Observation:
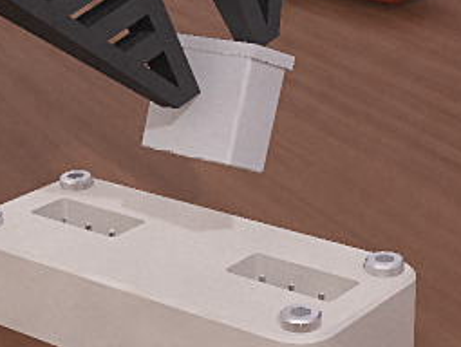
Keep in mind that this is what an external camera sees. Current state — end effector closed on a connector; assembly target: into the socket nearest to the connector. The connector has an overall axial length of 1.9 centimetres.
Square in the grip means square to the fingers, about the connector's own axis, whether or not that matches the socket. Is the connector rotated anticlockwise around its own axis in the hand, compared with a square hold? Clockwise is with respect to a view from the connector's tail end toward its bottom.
yes
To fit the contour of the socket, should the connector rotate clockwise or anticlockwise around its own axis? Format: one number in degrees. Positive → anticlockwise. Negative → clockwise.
8
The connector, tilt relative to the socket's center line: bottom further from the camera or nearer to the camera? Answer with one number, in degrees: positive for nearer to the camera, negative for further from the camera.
20
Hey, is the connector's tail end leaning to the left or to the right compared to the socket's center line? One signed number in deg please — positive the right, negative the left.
14
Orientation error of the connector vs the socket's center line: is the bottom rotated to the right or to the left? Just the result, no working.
left
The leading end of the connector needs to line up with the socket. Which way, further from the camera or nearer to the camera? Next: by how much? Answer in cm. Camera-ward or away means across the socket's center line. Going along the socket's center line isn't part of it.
0.55 cm nearer
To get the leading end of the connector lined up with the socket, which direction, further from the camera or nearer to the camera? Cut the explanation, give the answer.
nearer
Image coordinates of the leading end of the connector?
(200,159)
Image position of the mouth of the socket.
(291,276)
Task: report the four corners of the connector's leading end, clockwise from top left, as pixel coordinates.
(139,145), (176,153), (264,173), (227,165)
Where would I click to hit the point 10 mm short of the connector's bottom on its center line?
(213,97)
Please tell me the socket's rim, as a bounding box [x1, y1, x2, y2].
[222, 252, 362, 302]
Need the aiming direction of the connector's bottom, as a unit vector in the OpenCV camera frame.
[-0.22, 0.97, 0.14]
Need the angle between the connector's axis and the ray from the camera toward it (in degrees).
90
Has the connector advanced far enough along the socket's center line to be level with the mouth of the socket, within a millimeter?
no
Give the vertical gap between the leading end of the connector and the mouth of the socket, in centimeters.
1.87
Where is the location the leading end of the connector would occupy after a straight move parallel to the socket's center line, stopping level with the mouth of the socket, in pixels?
(206,265)
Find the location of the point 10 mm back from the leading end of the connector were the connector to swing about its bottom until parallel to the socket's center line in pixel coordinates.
(197,98)
